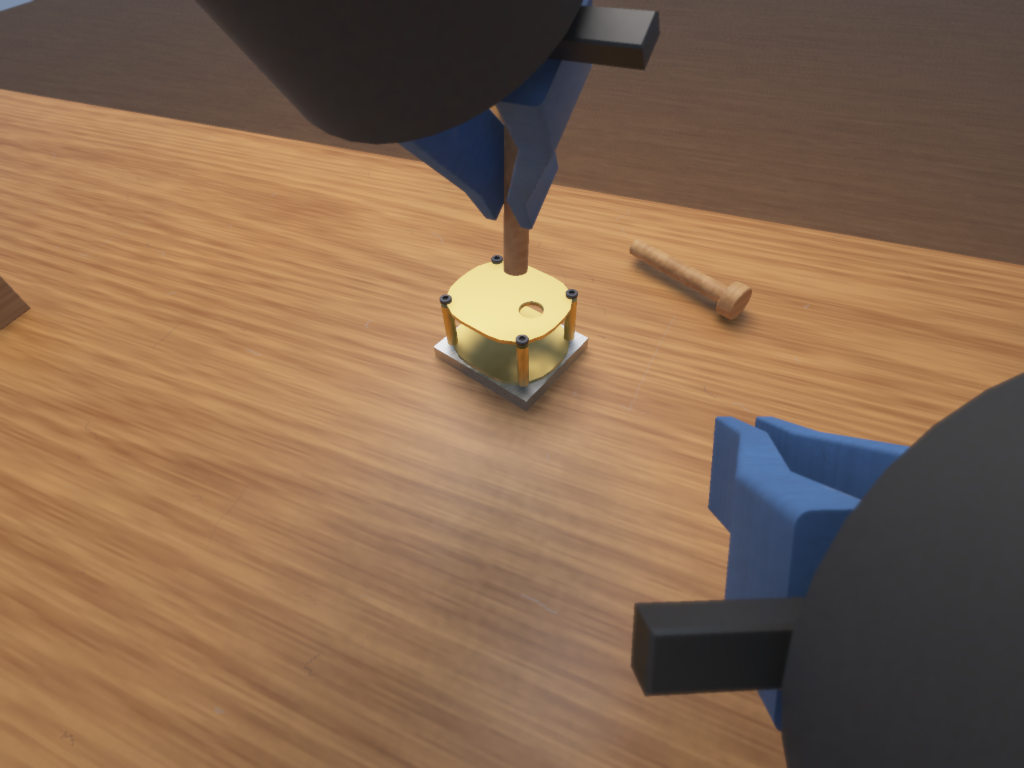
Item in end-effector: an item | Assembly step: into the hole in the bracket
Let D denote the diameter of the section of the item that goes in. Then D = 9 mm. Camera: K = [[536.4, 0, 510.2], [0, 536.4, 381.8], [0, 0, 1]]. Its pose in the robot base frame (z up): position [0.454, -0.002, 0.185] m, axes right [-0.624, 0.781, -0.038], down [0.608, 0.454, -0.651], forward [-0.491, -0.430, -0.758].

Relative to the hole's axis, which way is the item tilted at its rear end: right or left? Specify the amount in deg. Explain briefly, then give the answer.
Bottom at (515, 269)
10 mm back along its center line: (516, 244)
If it were straight, that would be at (514, 246)
The difference has a component of 1.5 px right
At about 2.81 px/mm, that's 1.5 / 2.81 = 0.5 mm
Its rear end leans asin(0.5 / 10) = 3° that way, so its bottom points left
=> 3 degrees right
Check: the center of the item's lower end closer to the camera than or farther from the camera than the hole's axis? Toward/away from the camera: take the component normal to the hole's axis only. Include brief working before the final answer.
Bottom at (515, 269), hole at (531, 309)
Gap along the axis ≈ 27.9 mm
Pushed straight in, it lands at (517, 325)
Its miss has a component of 15.3 px closer to the camera
Scale that way ≈ 1.64 px/mm
Offset = 15.3 / 1.64 = 9.3 mm
=> closer
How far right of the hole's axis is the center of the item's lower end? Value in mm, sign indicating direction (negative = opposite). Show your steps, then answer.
Bottom at (515, 269), hole at (531, 309)
Gap along the axis ≈ 27.9 mm
Pushed straight in, it lands at (517, 325)
Its miss has a component of 14.0 px left
Scale that way ≈ 2.42 px/mm
Offset = 14.0 / 2.42 = 5.8 mm
=> -5.8
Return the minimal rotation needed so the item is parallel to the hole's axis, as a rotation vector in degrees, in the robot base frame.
[-3, 9, 0]
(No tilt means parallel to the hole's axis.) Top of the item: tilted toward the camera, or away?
Away
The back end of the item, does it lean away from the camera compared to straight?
Yes
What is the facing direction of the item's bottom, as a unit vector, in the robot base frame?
[0.15, 0.05, -0.99]
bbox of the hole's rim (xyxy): [519, 301, 543, 317]
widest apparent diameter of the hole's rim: 24 px
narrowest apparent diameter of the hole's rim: 16 px
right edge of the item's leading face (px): (527, 270)
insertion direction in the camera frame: [0.04, 0.65, 0.76]
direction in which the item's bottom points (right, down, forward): [-0.01, 0.76, 0.65]
